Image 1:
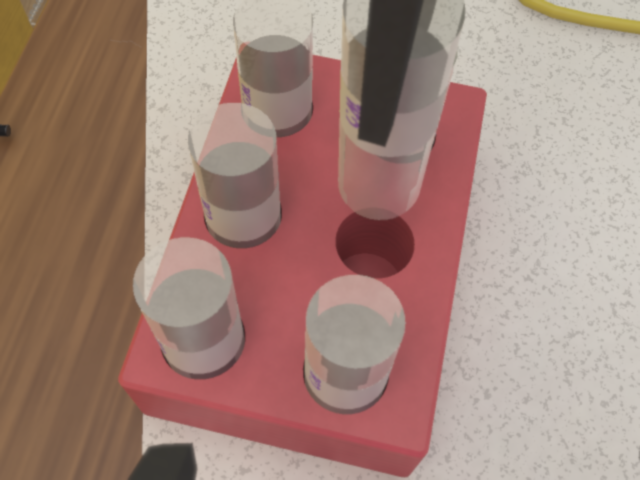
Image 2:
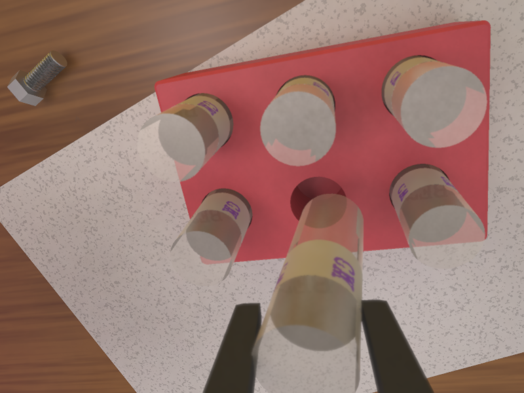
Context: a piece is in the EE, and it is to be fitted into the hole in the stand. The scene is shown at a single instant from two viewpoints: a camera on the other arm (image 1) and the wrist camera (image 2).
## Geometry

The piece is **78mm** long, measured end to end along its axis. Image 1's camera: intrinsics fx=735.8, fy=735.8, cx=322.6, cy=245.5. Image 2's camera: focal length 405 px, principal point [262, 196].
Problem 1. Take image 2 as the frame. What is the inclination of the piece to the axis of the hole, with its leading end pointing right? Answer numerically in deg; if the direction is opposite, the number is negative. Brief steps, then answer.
Leading end at [331, 221]
50 mm back along its center line: [317, 296]
If it were straight, that would be at [333, 297]
The difference has a component of 16.1 px left
At about 3.56 px/mm, that's 16.1 / 3.56 = 4.5 mm
Its tail end leans asin(4.5 / 50) = 5° that way, so its leading end points right
=> 5

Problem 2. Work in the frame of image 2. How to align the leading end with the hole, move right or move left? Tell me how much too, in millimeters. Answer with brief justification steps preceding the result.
Leading end at [331, 221], hole at [318, 203]
Gap along the axis ≈ 25.6 mm
Pushed straight in, it lands at [331, 196]
Its miss has a component of 13.0 px right
Scale that way ≈ 2.22 px/mm
Offset = 13.0 / 2.22 = 5.9 mm
=> Left, 5.9 mm

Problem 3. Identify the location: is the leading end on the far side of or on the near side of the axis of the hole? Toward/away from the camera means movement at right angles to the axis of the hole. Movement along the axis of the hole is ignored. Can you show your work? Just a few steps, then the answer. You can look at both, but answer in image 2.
Image 2: leading end at [331, 221], hole at [318, 203]
Image 1: leading end at [379, 183], hole at [375, 242]
Let g be the gap along the axis, d the offset away from image 2's camera, and s the offset to the right in image 2
s ≈ 5.9 mm
In image 2 it looks 6.9 mm out along the axis: 0.39 g + 0.92 d - 0.04 s = 6.9
In image 1 it looks 17.4 mm out along the axis: 0.46 g - 0.14 d + 0.88 s = 17.4
Solving: g = 25.6 mm, d = -3.1 mm
=> Near side
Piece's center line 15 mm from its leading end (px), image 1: [382, 159]
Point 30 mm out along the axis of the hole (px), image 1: [384, 195]
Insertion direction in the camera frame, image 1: [-0.03, 0.45, 0.89]
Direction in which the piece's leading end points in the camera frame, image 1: [0.01, 0.37, 0.93]
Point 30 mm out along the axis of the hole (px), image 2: [316, 233]
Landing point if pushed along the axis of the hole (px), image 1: [371, 224]

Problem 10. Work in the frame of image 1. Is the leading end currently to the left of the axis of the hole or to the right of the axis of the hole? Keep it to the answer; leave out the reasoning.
Left
